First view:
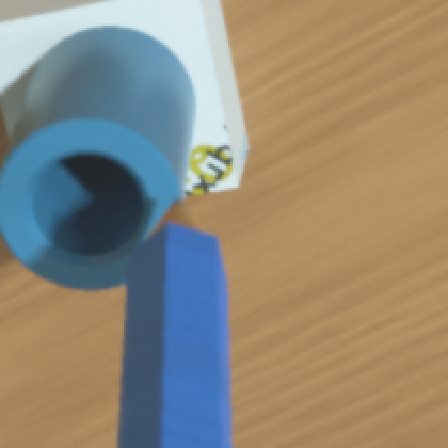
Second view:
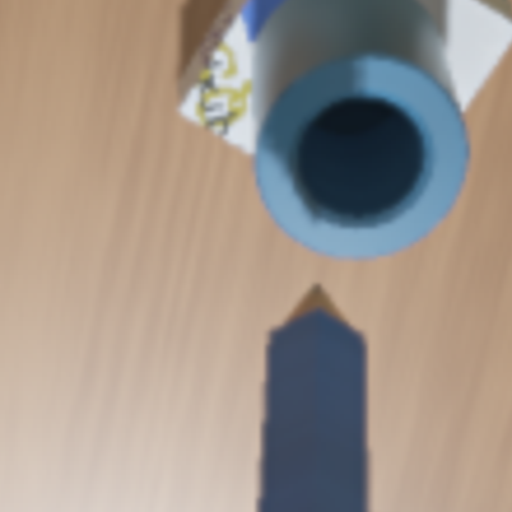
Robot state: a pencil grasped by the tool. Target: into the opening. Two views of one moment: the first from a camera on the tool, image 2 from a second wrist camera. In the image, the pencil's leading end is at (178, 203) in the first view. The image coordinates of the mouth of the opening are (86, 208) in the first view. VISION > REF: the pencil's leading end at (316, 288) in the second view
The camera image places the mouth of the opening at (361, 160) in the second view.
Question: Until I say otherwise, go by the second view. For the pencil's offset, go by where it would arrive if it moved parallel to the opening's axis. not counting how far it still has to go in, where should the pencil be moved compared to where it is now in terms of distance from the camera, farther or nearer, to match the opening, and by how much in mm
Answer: nearer, 9.2 mm
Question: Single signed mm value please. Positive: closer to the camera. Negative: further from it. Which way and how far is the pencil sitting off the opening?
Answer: -9.2
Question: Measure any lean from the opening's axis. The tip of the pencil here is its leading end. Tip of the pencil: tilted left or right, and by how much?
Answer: Right by 3°
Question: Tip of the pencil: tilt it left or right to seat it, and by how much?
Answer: Left by 3°
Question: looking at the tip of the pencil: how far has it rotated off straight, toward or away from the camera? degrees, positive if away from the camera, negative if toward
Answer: -2°
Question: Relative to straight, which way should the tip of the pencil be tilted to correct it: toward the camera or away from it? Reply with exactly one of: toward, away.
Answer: away
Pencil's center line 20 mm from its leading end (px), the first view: (177, 297)
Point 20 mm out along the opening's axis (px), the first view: (65, 297)
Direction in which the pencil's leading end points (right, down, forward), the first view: [0.11, -0.56, 0.82]
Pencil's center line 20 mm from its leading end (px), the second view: (314, 389)
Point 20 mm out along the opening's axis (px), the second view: (374, 241)
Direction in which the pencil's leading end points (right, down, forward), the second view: [0.11, -0.56, 0.82]
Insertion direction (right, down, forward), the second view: [0.07, -0.53, 0.84]
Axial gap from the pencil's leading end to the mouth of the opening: 6.5 mm
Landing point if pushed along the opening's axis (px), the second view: (313, 261)
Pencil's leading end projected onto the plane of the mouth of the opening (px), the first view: (183, 175)
